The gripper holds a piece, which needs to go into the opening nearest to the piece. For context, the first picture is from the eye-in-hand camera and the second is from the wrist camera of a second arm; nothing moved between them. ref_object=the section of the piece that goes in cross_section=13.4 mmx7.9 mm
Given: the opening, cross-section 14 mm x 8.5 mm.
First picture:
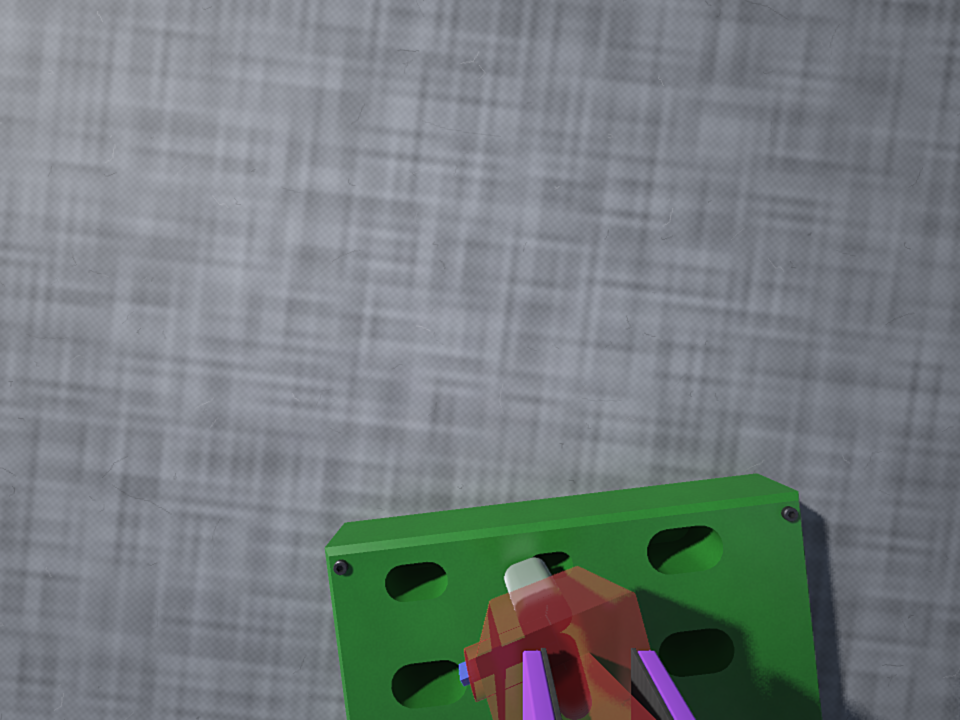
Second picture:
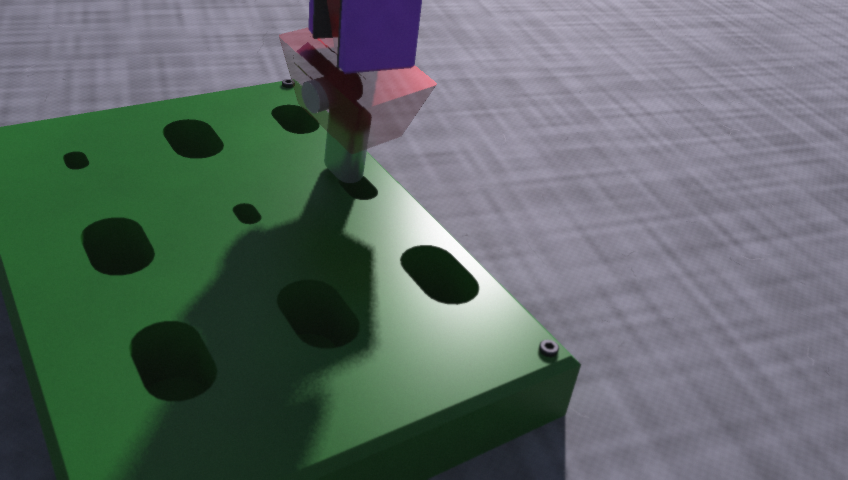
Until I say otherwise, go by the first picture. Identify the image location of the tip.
[525, 572]
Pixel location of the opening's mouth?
[550, 565]
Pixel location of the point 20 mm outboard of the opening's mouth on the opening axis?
[565, 612]
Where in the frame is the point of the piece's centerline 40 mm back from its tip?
[580, 693]
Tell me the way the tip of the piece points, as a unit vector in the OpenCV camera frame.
[-0.15, -0.01, 0.99]
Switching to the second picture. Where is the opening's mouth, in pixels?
[358, 186]
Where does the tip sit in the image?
[343, 169]
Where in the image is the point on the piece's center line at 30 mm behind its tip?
[354, 80]
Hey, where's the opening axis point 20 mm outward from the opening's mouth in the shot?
[361, 123]
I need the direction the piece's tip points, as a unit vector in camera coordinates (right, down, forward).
[-0.17, 0.70, 0.69]
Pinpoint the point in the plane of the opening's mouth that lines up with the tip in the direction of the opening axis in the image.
[343, 172]
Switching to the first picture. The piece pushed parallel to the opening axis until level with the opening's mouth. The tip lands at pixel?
[524, 570]
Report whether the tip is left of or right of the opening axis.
Left
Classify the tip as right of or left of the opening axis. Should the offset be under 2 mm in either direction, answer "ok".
Left
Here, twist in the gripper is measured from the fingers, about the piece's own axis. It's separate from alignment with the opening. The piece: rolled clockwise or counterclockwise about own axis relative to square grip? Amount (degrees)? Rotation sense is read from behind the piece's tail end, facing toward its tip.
Counterclockwise, 16°
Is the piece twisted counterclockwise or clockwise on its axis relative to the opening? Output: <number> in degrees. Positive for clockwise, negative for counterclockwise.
-9
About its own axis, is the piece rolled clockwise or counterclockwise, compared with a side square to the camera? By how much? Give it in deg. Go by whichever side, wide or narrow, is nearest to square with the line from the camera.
Clockwise, 8°
